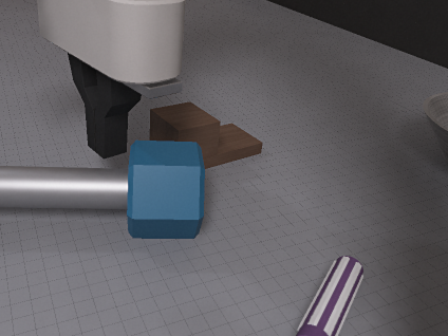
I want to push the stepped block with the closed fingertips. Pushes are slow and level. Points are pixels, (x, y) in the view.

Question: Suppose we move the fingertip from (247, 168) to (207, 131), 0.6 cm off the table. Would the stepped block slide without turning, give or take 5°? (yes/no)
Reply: no
